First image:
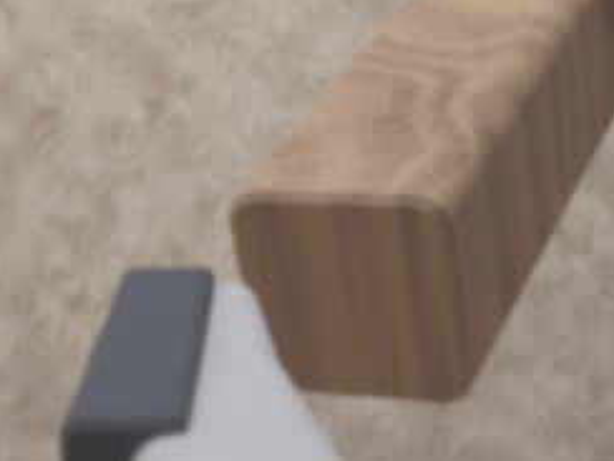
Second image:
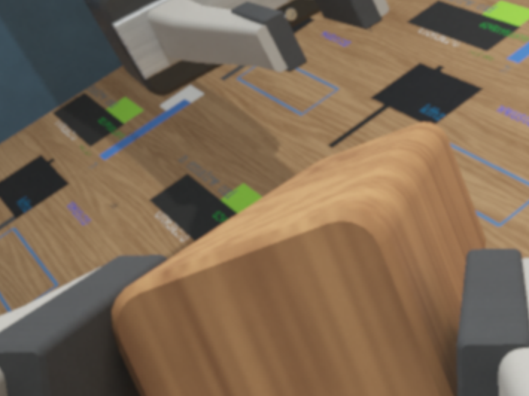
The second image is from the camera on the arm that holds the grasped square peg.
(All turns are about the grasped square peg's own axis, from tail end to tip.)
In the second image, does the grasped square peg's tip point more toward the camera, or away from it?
away
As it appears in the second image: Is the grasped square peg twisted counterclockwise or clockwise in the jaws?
counterclockwise
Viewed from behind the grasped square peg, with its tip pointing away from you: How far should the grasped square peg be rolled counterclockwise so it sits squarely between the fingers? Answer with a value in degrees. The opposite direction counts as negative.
-19
